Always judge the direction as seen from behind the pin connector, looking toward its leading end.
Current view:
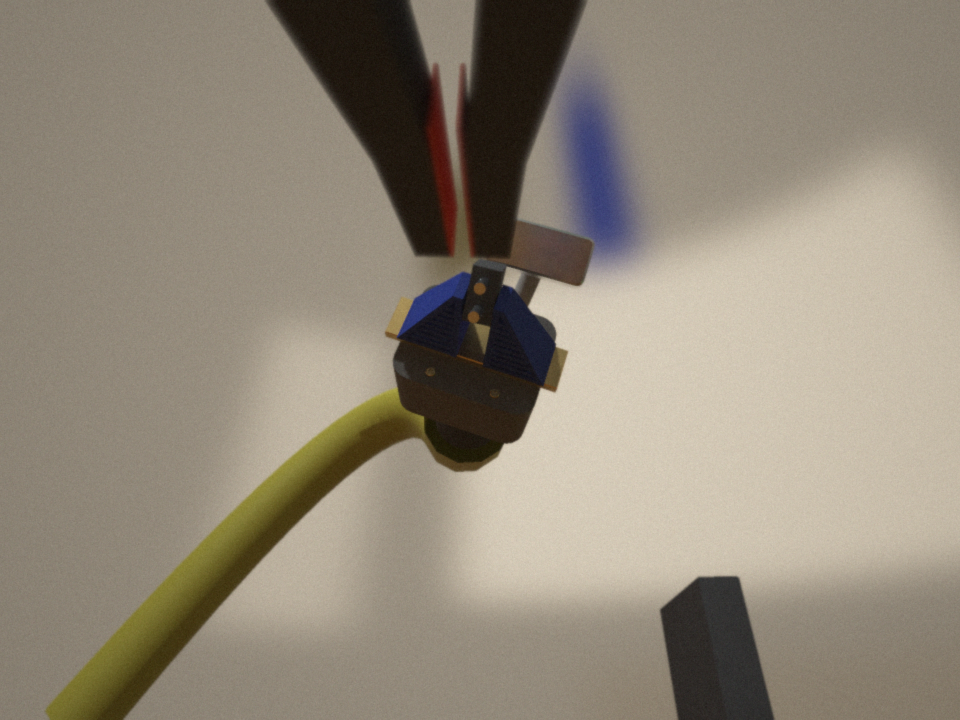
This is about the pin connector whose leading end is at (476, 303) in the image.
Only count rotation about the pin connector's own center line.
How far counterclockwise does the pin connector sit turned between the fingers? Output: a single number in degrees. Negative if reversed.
-4
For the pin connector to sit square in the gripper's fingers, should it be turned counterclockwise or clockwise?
counterclockwise
